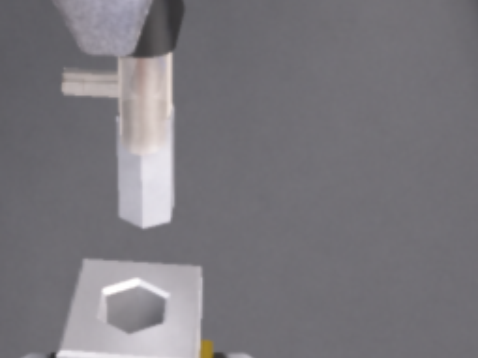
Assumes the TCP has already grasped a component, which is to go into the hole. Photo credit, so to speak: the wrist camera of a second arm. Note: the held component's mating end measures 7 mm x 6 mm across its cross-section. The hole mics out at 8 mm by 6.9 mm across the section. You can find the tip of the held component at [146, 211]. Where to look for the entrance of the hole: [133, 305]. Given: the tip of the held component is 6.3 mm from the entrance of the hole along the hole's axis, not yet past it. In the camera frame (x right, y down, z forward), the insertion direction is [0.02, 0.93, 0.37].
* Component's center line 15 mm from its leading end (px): [145, 99]
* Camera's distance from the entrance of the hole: 10.3 cm
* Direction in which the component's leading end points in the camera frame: [0.02, 0.93, 0.37]
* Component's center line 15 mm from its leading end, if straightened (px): [145, 99]
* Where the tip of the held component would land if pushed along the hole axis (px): [147, 255]

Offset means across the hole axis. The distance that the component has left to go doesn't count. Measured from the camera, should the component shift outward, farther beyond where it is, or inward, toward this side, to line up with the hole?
Inward

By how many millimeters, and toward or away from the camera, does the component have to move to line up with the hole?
9 mm toward the camera.
